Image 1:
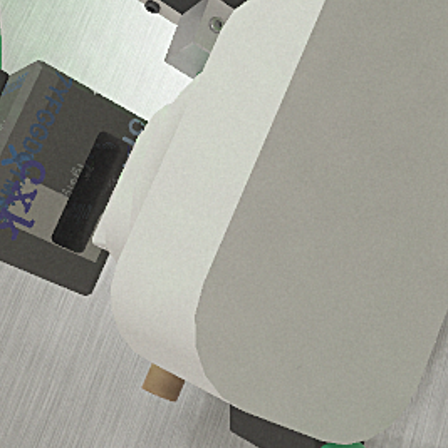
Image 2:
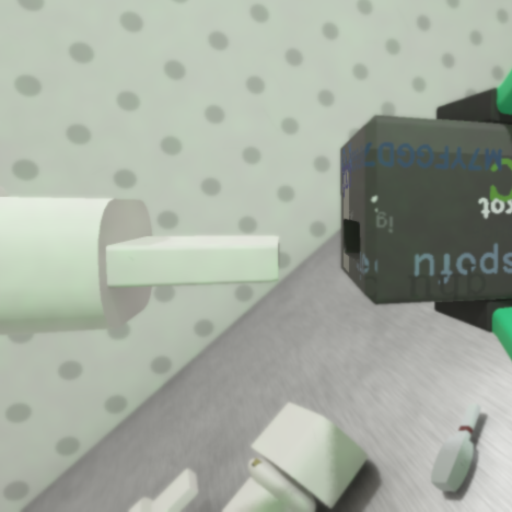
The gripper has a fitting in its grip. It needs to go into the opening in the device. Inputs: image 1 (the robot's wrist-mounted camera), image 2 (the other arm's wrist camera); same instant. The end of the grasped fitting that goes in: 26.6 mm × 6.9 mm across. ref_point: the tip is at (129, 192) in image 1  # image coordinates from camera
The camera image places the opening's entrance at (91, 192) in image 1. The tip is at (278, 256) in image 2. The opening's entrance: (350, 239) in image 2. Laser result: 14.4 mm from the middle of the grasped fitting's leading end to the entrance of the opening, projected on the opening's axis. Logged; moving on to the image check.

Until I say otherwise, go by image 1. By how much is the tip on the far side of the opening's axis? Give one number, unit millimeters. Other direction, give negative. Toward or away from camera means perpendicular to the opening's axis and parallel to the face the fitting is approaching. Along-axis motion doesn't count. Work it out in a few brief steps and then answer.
Image 1: tip at (129, 192), opening at (91, 192)
Image 2: tip at (278, 256), opening at (350, 239)
Let g be the gap along the axis, d the offset away from image 1's camera, and s the offset downward in image 1
s ≈ -0.2 mm
In image 1 it looks 7.9 mm out along the axis: 0.3 g + 0.95 d = 7.9
In image 2 it looks 14.2 mm out along the axis: 0.99 g - 0.04 d + 0.11 s = 14.2
Solving: g = 14.5 mm, d = 3.7 mm
Final answer: 3.7

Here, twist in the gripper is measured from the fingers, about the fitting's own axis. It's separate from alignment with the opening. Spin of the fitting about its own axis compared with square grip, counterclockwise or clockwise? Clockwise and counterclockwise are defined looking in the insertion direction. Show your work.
Across its tip, its midline runs from (104, 246) to (153, 139)
Square in the fingers, that would run from (129, 251) to (128, 132)
So it's rolled about 26° clockwise
Final answer: clockwise
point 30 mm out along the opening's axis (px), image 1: (139, 193)
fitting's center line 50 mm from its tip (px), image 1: (241, 195)
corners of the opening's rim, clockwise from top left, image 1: (100, 128), (131, 145), (82, 255), (49, 241)
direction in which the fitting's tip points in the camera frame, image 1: [-0.50, -0.09, 0.86]
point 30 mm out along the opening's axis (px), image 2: (192, 240)
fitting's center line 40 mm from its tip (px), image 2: (34, 260)
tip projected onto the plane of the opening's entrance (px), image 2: (351, 255)
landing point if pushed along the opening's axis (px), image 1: (106, 192)
